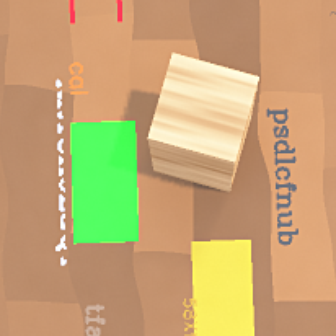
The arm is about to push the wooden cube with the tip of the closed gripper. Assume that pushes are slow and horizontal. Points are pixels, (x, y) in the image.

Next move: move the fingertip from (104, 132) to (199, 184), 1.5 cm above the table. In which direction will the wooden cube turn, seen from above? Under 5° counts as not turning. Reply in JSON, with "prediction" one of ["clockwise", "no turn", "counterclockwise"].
{"prediction": "counterclockwise"}
